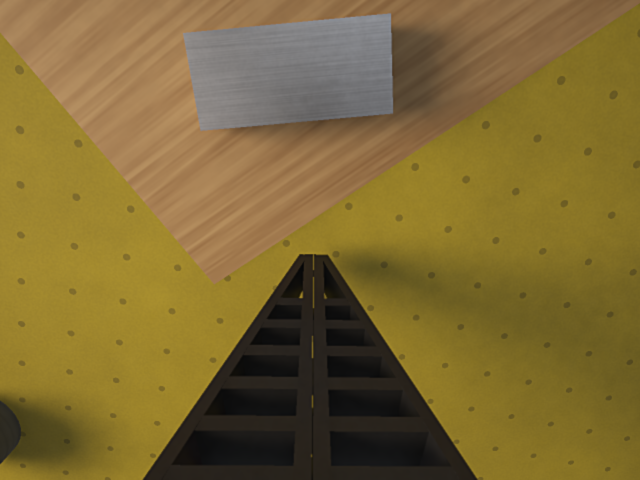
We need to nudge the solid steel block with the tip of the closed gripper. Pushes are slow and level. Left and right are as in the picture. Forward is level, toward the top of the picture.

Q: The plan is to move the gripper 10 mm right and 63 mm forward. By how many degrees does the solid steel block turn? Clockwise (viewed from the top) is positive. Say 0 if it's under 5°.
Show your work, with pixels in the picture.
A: The push goes from (313, 267) to (349, 43).
In the picture, it goes mostly up.
The center of mass is at (293, 76).
The push's line passes right of the center of mass.
Pushing up, right of the center of mass, turns it counterclockwise.
Answer: -43

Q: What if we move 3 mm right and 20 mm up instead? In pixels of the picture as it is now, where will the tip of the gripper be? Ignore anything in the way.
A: (324, 296)
